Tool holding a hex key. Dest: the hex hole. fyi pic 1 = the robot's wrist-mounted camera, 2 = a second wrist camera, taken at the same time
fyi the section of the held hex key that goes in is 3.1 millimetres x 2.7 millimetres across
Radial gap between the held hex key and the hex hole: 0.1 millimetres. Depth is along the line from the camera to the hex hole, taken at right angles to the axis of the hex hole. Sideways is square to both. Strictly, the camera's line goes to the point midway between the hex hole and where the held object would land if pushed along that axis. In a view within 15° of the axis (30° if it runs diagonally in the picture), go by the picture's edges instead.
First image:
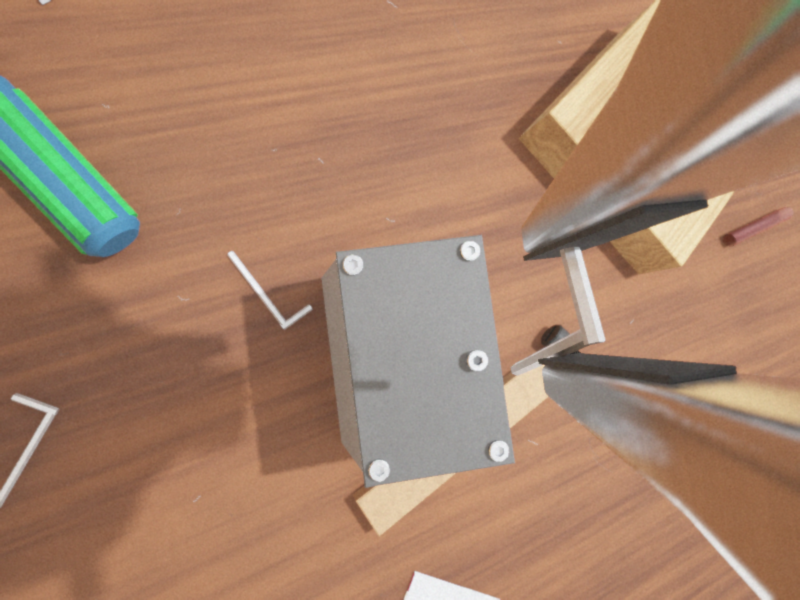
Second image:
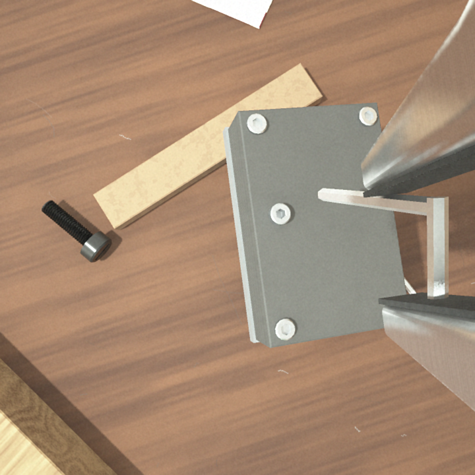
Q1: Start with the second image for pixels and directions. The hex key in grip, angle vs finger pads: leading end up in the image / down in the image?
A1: up

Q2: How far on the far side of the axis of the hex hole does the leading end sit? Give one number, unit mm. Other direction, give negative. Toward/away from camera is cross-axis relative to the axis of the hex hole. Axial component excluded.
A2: -0.5

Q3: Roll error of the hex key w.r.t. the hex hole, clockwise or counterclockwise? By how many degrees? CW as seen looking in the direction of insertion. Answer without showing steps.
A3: 0°

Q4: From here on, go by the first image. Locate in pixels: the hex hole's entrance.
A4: (478, 360)

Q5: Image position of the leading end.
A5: (516, 369)

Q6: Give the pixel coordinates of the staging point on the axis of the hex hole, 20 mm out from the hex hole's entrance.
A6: (495, 365)

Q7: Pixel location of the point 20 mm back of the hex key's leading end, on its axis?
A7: (543, 357)

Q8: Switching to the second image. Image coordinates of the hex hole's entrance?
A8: (281, 213)

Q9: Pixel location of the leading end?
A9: (322, 194)

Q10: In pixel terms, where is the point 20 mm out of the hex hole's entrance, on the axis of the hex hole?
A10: (301, 203)

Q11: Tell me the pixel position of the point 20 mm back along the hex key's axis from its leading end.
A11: (363, 199)

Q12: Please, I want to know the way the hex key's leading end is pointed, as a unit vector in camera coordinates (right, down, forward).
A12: [-0.24, -0.14, 0.96]

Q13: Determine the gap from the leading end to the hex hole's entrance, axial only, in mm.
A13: 36.9

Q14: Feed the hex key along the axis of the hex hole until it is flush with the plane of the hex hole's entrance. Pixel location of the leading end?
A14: (280, 214)

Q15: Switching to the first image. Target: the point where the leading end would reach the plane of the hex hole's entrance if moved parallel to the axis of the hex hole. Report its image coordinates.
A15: (479, 359)

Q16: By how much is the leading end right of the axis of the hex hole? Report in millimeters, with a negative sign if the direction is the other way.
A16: 0.4

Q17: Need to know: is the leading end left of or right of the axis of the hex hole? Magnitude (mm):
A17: 0.4 mm right
